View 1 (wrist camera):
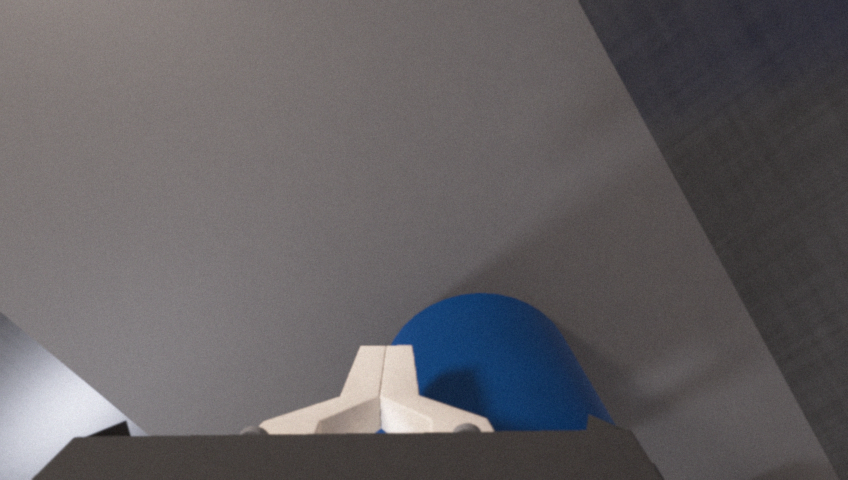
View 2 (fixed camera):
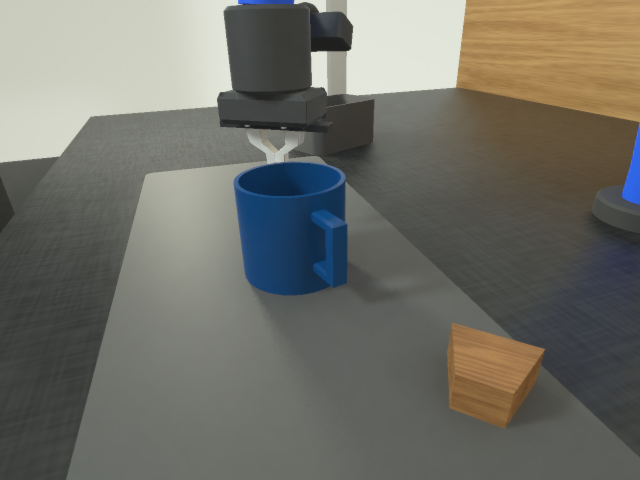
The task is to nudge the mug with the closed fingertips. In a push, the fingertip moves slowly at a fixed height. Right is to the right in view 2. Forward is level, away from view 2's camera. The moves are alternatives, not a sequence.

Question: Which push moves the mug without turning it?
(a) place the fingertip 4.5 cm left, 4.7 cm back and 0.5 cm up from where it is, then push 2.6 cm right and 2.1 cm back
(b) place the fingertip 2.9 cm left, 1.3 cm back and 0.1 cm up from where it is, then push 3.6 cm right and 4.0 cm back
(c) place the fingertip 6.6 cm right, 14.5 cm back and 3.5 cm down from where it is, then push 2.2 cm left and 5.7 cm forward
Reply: (b)
